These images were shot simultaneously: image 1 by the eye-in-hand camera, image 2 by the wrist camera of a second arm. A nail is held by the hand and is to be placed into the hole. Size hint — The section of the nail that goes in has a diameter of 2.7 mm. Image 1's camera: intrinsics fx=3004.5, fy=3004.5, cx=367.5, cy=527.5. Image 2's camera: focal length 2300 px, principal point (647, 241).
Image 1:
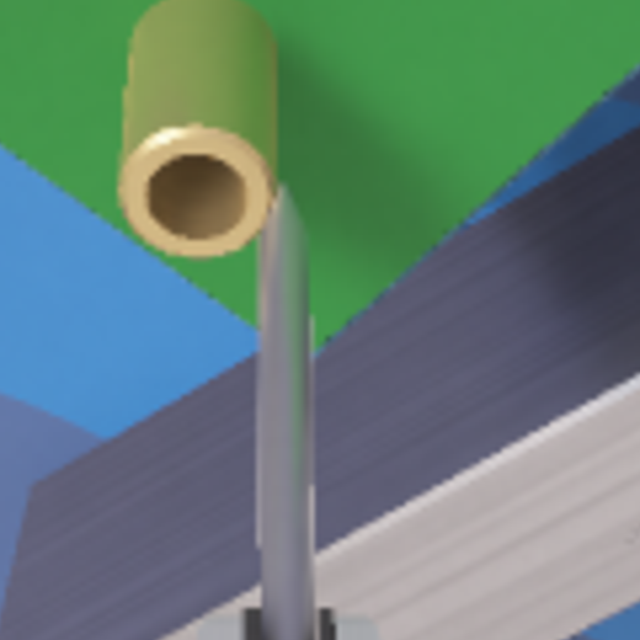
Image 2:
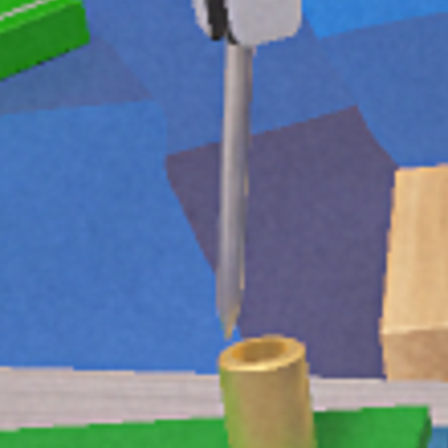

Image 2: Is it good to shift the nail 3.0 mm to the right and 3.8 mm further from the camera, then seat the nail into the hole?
Not yet. That move goes the wrong way. Swing the nail's rear end 10° to the left and 6° nearer to the camera, pivoting on its leading end. Move the nail 3.0 mm to the right and 3.8 mm nearer to the camera. Then push it straight in.
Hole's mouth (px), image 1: (197, 197)
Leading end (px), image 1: (283, 185)
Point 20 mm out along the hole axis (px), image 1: (186, 423)
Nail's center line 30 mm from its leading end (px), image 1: (287, 630)
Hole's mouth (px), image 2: (260, 351)
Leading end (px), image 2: (227, 340)
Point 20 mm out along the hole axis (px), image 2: (233, 158)
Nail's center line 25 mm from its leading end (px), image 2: (237, 93)
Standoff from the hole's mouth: 0.2 mm
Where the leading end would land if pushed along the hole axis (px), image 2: (227, 342)
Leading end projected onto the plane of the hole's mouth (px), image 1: (283, 183)
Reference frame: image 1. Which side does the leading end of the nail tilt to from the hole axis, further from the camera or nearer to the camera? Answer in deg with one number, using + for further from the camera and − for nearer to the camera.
-12
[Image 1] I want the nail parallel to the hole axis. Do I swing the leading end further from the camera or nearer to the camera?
Further
